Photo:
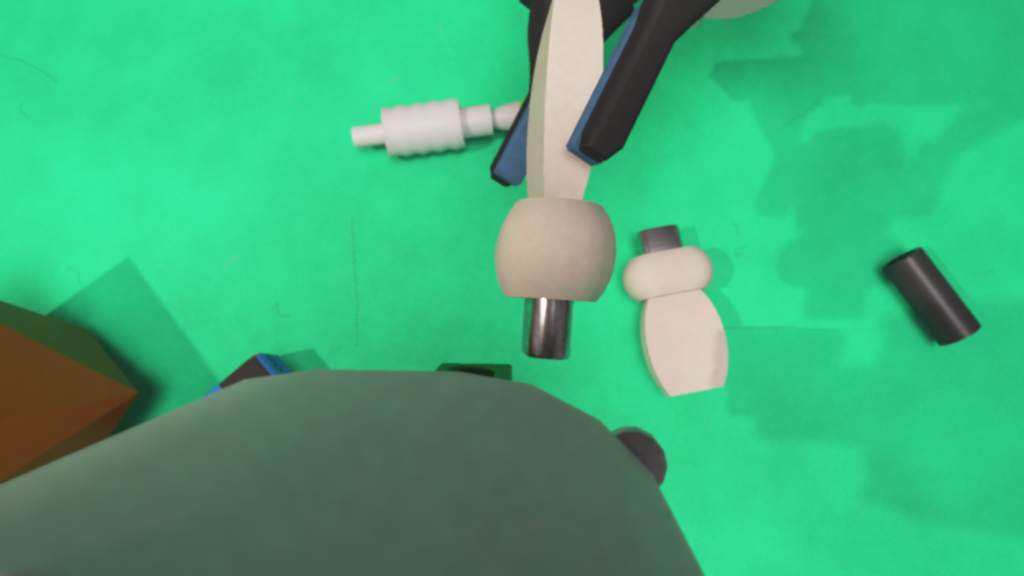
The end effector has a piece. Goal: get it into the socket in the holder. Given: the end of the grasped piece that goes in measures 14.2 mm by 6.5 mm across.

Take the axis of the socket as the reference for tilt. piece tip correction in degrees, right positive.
3.2
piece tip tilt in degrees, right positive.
-3.2
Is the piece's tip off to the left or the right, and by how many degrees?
The left, 3.2°
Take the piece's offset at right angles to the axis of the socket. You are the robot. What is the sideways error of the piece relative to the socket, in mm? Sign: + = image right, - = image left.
+11.5 mm
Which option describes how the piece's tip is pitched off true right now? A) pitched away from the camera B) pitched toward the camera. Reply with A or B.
B
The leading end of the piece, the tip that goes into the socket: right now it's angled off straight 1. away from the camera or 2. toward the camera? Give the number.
2
